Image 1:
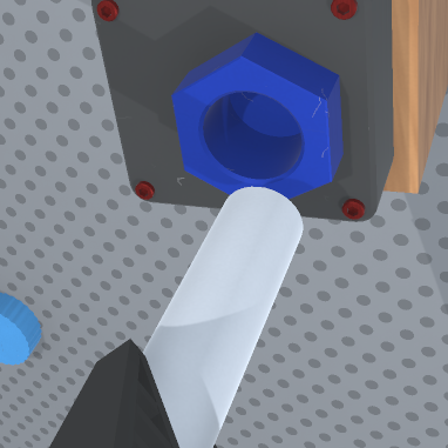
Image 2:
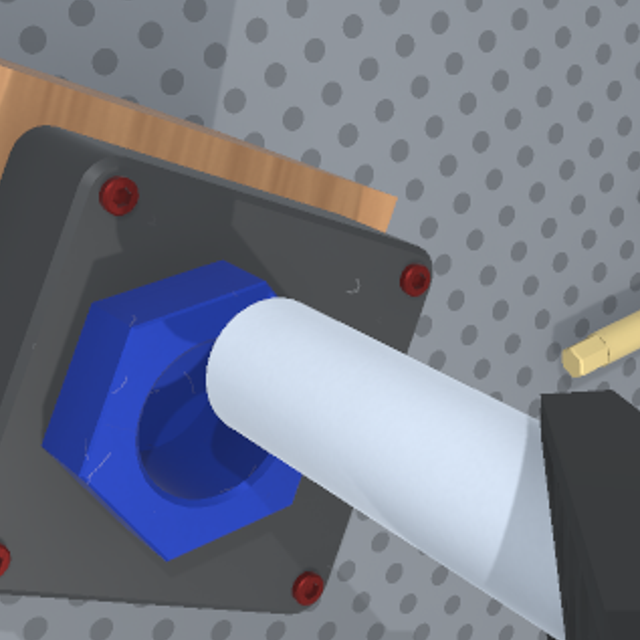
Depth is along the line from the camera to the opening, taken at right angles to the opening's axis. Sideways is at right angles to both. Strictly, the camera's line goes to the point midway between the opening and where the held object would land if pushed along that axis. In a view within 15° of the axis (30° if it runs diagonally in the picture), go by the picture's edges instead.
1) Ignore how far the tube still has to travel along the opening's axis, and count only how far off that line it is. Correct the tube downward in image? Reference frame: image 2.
Yes

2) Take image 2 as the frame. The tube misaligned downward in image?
No

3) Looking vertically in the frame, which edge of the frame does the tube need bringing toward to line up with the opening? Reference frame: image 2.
The bottom edge

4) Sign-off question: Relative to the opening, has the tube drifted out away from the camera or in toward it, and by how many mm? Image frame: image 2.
In toward the camera, 9.4 mm
